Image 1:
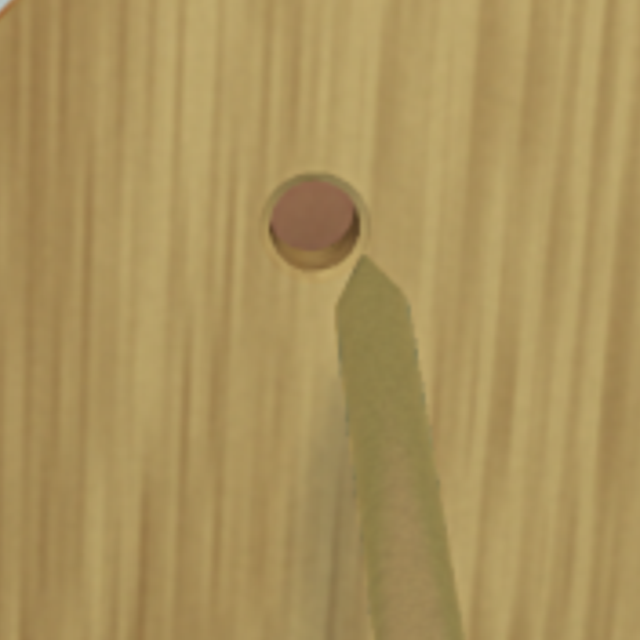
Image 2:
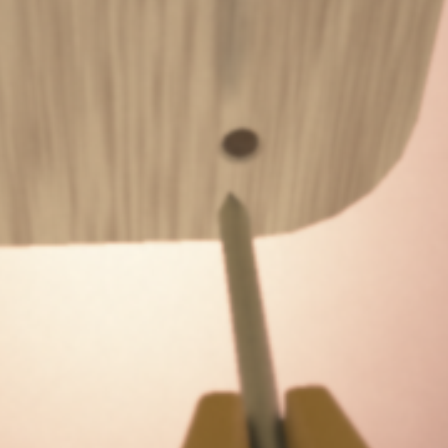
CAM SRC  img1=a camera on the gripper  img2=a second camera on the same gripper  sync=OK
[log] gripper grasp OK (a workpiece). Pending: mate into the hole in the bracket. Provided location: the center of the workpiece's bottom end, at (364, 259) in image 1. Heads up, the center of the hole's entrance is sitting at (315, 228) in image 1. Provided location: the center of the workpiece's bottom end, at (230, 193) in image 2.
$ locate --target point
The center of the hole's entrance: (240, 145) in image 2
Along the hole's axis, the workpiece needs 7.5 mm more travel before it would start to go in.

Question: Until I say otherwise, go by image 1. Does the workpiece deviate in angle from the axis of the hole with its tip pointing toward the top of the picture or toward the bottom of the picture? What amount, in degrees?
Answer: up, 16 degrees

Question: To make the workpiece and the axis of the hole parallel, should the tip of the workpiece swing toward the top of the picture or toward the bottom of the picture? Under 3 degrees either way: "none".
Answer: down
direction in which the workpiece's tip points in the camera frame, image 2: [-0.03, -0.61, 0.79]
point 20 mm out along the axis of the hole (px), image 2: (258, 276)
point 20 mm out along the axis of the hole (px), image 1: (336, 322)
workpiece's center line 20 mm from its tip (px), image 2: (244, 289)

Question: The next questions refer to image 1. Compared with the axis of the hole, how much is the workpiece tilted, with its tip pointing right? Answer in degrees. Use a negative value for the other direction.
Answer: -1
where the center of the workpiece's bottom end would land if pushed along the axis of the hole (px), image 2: (224, 147)

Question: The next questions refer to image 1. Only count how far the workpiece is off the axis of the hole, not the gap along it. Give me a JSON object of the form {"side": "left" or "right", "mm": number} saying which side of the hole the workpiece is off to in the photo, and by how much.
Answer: {"side": "right", "mm": 1.9}

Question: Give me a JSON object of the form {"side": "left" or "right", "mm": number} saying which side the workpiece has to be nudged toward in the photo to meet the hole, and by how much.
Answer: {"side": "left", "mm": 1.9}
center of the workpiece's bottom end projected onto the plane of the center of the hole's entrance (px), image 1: (355, 227)
